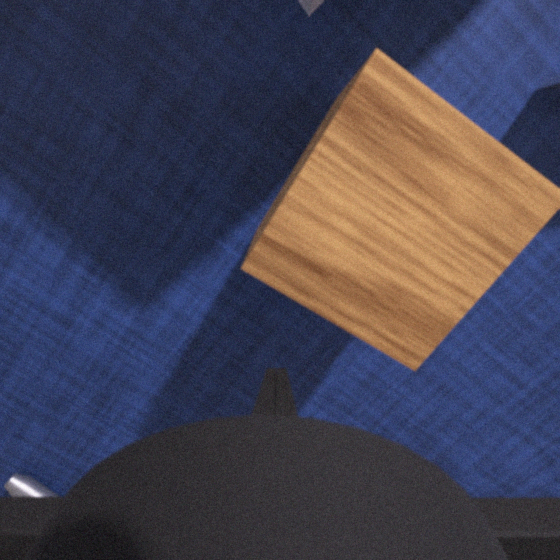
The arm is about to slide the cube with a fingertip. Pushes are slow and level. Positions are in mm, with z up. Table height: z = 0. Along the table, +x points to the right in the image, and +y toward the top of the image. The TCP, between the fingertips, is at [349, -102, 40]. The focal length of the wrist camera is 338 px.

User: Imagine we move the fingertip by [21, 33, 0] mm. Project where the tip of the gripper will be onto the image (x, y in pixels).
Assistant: [356, 266]

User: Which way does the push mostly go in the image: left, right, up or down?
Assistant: up

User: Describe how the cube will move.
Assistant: It slides along with almost no turn.

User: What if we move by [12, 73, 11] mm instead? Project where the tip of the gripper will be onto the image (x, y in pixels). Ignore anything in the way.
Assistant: [335, 86]

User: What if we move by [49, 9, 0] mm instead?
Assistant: [447, 348]
